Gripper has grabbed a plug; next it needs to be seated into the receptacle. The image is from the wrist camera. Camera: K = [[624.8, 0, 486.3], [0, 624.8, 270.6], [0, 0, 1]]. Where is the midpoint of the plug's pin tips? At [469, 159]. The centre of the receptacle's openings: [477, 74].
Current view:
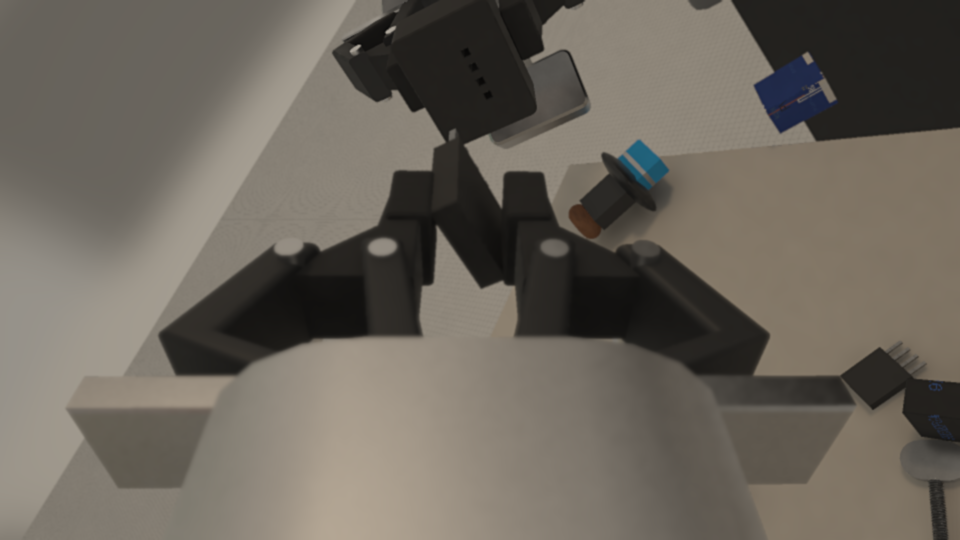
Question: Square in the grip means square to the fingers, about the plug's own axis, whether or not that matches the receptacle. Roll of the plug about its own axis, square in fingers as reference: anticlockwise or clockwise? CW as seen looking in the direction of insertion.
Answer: Anticlockwise

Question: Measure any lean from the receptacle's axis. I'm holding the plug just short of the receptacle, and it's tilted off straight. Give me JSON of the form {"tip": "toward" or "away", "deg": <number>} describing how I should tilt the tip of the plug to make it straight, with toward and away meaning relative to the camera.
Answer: {"tip": "toward", "deg": 2.1}

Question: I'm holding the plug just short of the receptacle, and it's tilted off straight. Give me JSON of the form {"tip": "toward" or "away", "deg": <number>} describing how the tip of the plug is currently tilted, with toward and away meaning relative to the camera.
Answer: {"tip": "away", "deg": 2.1}

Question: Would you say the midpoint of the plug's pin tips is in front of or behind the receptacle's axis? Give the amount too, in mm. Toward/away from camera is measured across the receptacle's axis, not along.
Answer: In front, 6.0 mm

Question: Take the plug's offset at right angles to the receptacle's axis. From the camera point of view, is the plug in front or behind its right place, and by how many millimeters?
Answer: In front, 6.0 mm
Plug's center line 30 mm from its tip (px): [469, 237]
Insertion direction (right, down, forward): [-0.01, -0.67, 0.74]
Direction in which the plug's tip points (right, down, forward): [-0.02, -0.64, 0.76]
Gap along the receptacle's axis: 57.5 mm
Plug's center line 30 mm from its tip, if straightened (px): [468, 241]
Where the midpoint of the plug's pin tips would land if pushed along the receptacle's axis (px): [471, 55]
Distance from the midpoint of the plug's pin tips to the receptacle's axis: 6.3 mm
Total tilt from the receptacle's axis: 2.2°
